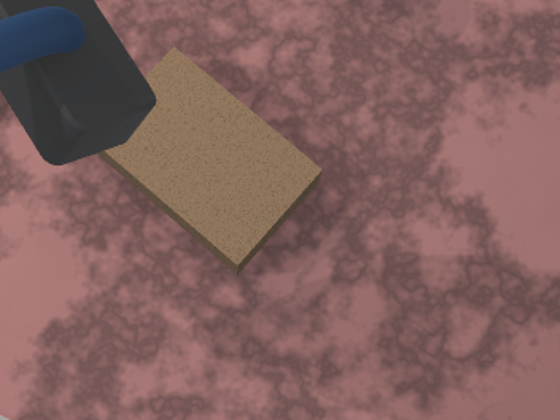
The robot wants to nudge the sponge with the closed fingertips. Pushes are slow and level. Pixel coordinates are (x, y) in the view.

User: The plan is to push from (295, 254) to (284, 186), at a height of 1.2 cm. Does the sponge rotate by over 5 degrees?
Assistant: Yes.
